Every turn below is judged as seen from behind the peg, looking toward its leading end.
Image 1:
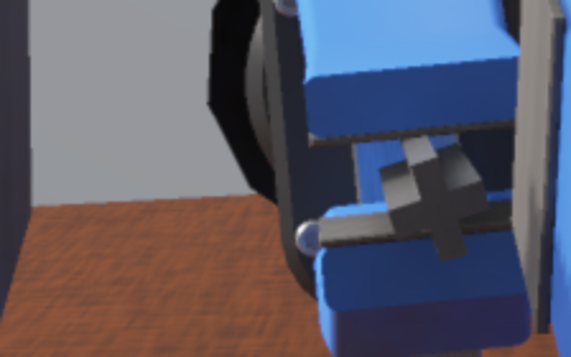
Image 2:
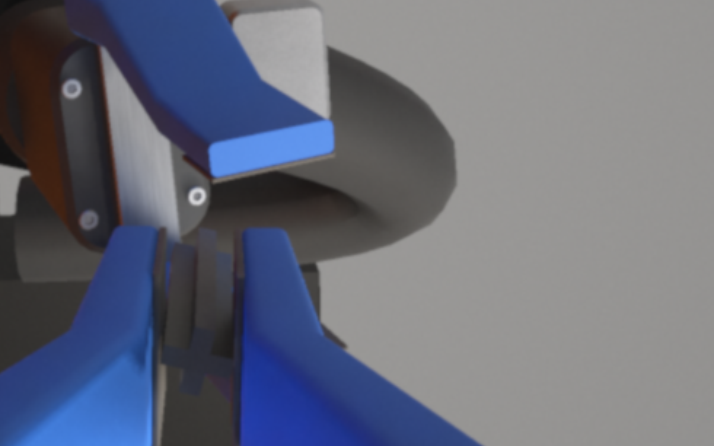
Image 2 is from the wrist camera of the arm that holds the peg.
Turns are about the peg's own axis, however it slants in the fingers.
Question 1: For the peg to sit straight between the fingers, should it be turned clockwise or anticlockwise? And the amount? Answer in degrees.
Anticlockwise, 12°
